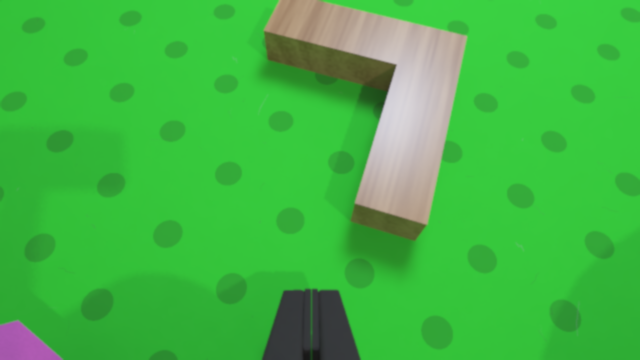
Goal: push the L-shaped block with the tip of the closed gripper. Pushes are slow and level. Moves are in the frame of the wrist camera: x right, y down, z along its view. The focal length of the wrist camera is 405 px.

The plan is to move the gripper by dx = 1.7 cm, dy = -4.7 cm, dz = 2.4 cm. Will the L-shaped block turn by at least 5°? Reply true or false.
false

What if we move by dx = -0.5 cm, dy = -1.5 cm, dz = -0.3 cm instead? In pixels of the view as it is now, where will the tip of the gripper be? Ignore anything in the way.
[294, 263]
